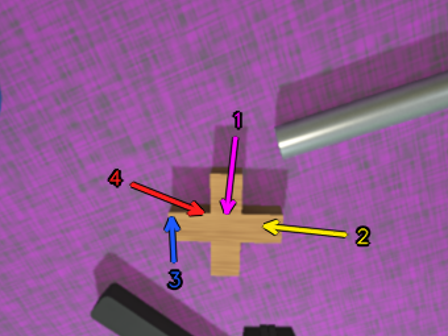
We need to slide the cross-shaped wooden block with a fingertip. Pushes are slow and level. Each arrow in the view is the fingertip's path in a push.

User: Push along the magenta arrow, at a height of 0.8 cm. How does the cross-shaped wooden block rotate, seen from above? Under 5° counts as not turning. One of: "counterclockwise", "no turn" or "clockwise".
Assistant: no turn
